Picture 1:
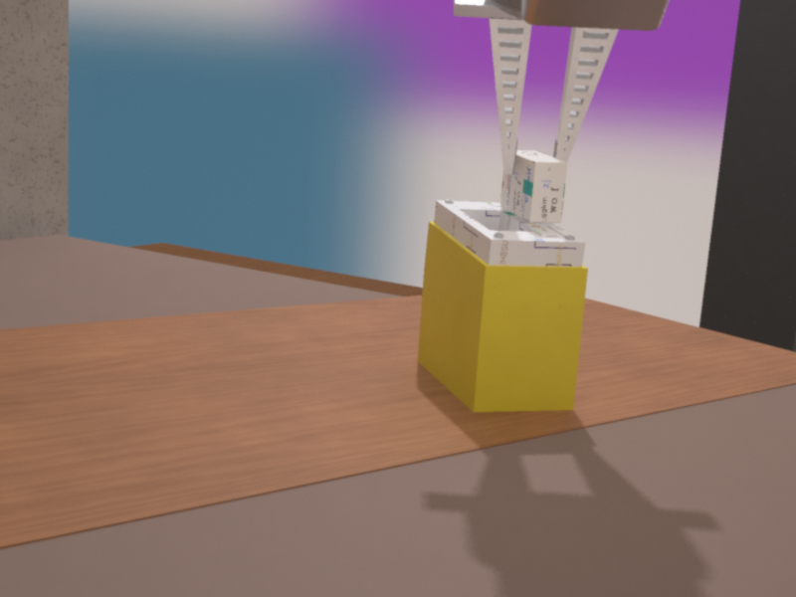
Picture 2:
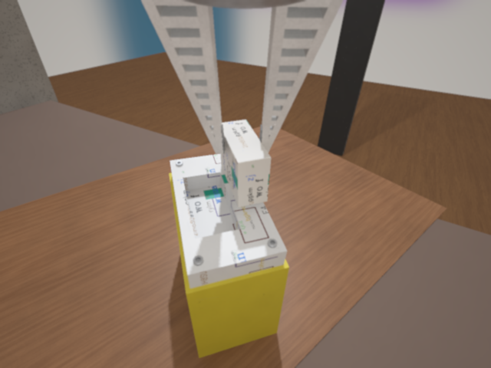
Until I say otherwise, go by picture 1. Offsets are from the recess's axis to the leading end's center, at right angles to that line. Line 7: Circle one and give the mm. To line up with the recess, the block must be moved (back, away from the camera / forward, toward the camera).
Forward, toward the camera, 17.8 mm

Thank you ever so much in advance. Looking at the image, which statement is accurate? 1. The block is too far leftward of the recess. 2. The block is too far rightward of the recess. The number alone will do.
2

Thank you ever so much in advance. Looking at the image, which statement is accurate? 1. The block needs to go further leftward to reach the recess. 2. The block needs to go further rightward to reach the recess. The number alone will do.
1

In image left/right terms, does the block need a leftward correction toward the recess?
Yes

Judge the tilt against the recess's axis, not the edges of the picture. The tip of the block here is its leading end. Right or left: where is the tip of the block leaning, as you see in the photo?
right

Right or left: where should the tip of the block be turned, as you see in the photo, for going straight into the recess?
left

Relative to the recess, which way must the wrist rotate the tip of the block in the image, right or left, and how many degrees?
Left, 2 degrees
